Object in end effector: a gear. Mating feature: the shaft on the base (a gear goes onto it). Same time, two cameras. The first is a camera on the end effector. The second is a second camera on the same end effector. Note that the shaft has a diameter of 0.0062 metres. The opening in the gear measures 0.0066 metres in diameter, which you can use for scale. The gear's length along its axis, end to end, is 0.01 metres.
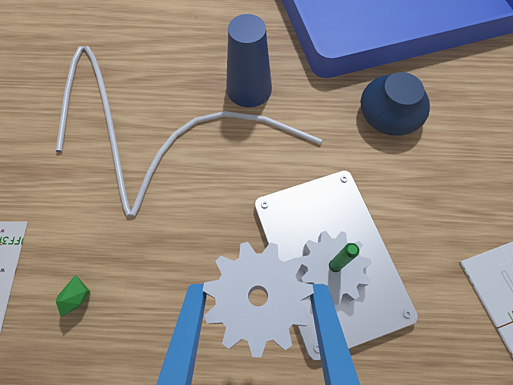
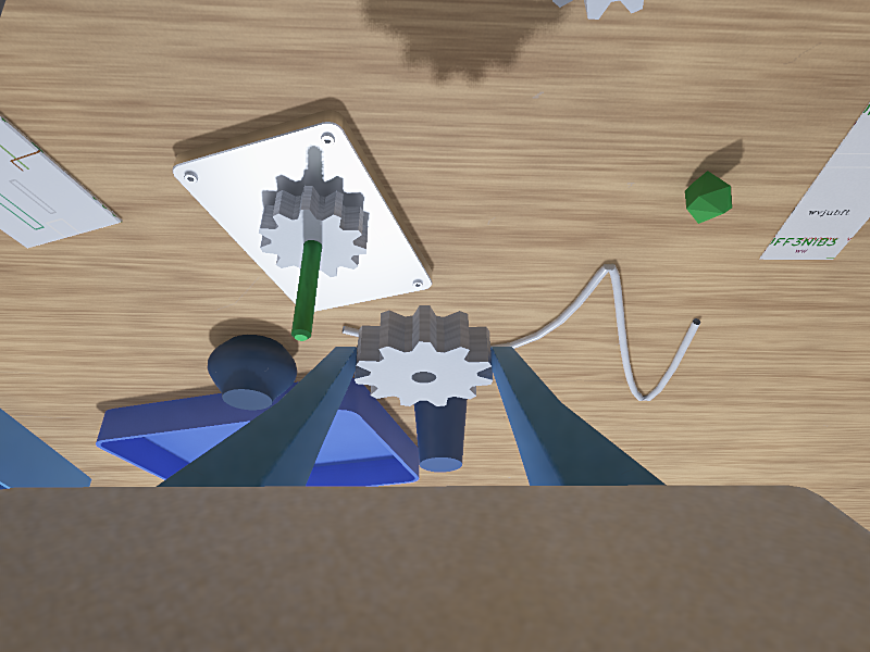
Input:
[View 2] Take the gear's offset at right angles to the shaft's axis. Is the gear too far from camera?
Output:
No
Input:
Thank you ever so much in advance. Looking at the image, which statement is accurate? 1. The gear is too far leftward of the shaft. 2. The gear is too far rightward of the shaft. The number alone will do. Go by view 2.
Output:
2
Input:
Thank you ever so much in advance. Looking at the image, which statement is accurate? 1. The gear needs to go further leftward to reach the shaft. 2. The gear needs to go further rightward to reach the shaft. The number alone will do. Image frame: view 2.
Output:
1
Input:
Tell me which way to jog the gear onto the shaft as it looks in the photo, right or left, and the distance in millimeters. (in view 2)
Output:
Left, 35 millimeters
